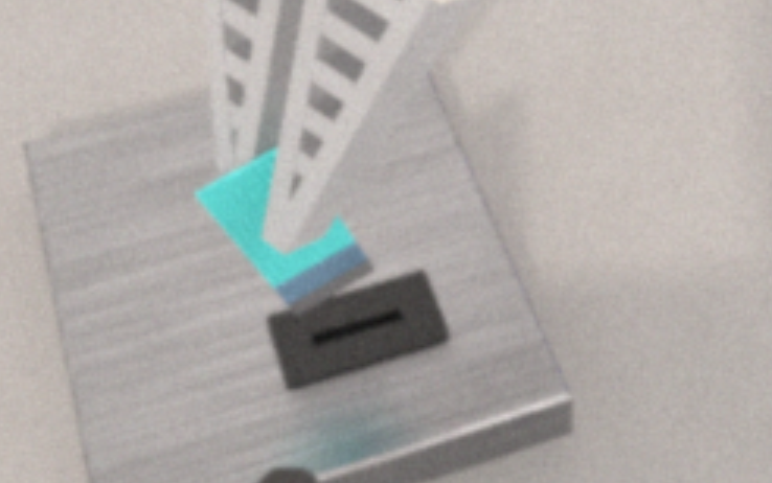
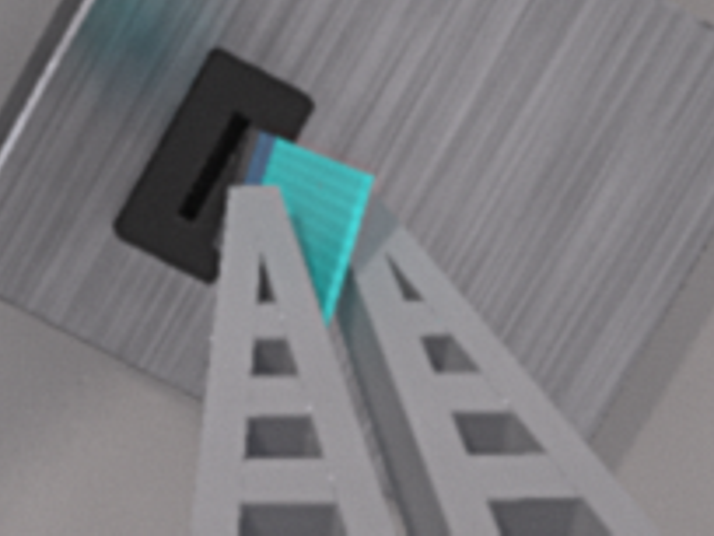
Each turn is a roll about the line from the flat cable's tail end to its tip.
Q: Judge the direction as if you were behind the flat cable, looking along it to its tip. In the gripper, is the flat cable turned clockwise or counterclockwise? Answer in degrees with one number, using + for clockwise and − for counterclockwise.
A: 22
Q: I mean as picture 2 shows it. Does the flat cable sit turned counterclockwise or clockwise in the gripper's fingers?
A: Clockwise
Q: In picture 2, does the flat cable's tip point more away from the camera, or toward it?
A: Away
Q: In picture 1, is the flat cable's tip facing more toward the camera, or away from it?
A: Away
